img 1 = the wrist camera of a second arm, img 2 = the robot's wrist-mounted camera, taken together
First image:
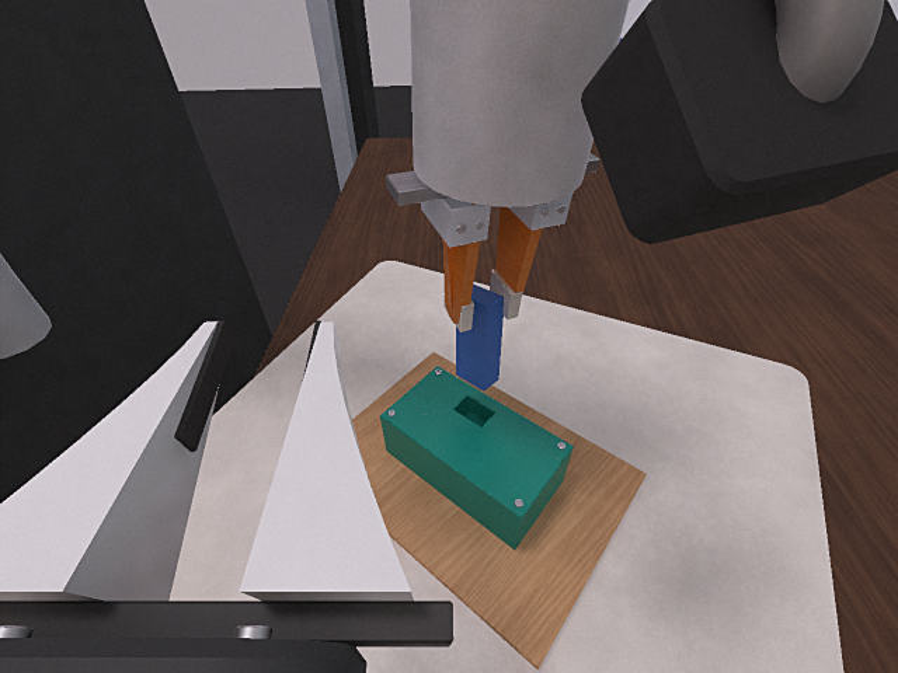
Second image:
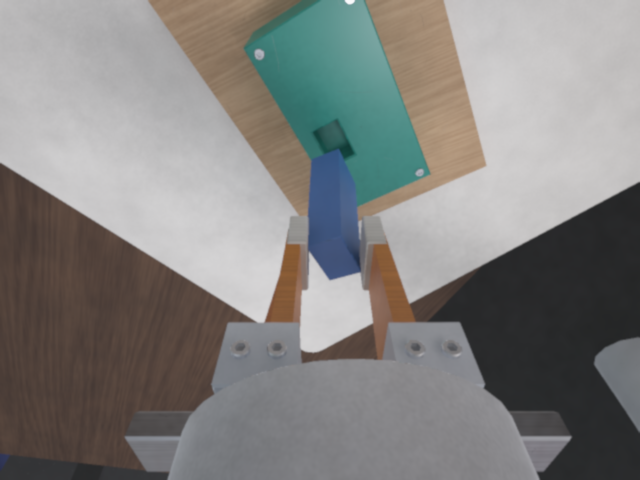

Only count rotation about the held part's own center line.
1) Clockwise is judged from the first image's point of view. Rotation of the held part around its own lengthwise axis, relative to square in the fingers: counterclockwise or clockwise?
counterclockwise
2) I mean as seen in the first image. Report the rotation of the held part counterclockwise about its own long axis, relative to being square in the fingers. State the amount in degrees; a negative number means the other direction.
25
